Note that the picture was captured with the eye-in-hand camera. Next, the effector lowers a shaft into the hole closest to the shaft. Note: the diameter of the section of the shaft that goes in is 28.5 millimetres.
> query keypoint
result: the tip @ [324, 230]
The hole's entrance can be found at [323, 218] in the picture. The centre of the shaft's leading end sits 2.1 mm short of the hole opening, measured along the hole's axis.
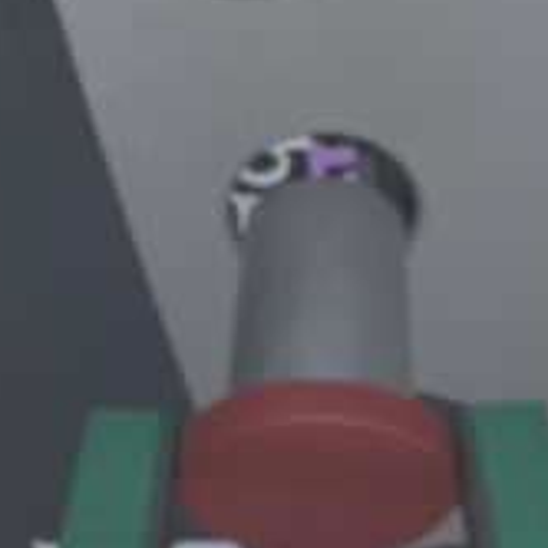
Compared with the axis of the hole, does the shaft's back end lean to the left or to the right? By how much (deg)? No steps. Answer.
left, 1.7°
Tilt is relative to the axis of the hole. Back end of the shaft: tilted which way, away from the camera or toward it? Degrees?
Away from the camera, 8.4°
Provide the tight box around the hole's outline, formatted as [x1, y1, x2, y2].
[229, 138, 418, 291]
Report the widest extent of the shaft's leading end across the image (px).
143 px
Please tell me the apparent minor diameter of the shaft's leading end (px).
101 px
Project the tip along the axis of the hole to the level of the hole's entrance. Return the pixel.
[323, 223]
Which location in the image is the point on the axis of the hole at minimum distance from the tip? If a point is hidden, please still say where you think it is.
[323, 225]
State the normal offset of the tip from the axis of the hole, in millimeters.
1.2 mm
